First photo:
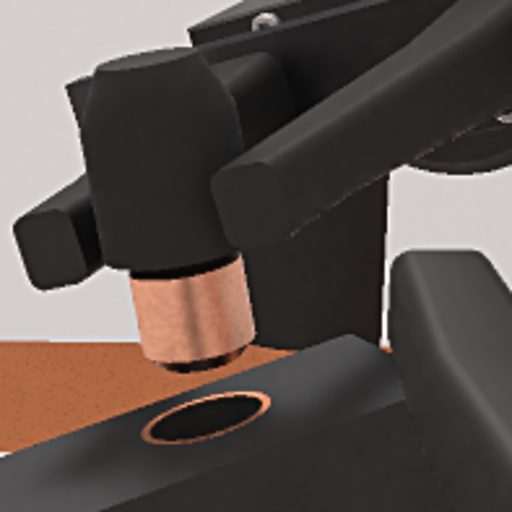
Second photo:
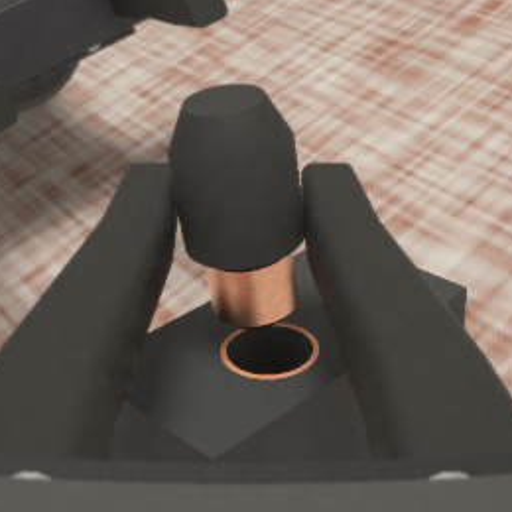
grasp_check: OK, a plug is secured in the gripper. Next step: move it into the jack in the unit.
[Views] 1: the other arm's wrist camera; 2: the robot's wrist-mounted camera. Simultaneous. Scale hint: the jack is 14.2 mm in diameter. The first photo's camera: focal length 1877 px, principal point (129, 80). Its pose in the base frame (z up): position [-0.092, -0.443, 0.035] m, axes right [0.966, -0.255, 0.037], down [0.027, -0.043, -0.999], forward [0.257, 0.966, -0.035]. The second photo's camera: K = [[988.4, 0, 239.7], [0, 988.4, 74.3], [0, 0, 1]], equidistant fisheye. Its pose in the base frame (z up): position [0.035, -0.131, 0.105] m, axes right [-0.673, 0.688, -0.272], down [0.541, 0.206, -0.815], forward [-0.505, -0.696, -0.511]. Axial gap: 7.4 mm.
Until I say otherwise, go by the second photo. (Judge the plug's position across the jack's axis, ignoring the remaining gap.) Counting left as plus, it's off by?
1.8 mm
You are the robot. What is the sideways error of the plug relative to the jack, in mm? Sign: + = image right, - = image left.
-1.8 mm
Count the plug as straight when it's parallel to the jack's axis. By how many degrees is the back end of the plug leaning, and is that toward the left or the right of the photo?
5°, toward the left.
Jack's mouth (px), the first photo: (205, 417)
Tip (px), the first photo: (202, 359)
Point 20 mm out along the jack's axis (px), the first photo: (162, 260)
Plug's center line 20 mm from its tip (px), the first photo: (172, 198)
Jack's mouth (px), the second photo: (269, 349)
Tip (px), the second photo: (257, 312)
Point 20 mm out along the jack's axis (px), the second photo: (265, 243)
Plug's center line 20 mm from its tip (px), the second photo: (239, 203)
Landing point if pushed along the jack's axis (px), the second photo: (258, 349)
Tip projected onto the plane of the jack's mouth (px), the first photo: (218, 416)
